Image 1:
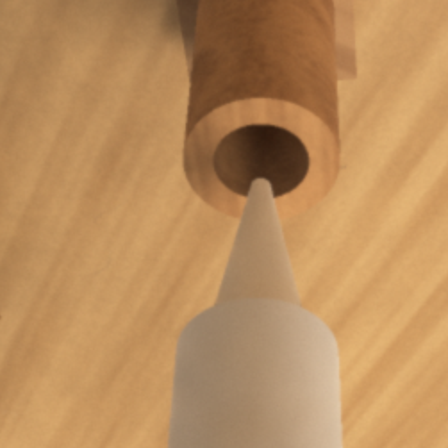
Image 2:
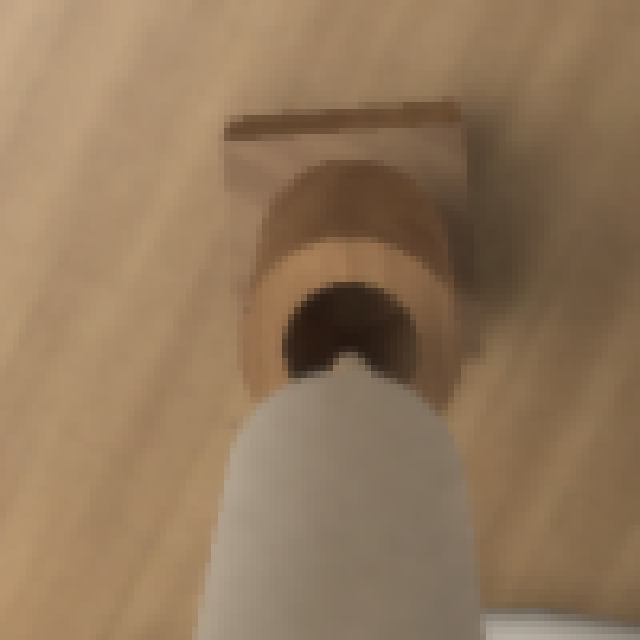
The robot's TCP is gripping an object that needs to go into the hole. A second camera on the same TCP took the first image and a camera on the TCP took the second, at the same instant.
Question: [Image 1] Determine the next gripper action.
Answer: It's lined up and straight, so slide it straight in.
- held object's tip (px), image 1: x=260, y=185
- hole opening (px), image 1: x=261, y=162
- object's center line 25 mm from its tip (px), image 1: x=256, y=386
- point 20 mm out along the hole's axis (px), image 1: x=256, y=311
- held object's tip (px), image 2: x=350, y=367
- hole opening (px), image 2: x=350, y=349
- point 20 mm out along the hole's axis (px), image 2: x=349, y=451
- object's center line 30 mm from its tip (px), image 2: x=343, y=547
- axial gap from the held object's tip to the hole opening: 3.7 mm
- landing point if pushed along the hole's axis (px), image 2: x=350, y=351
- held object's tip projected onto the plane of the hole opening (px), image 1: x=261, y=161
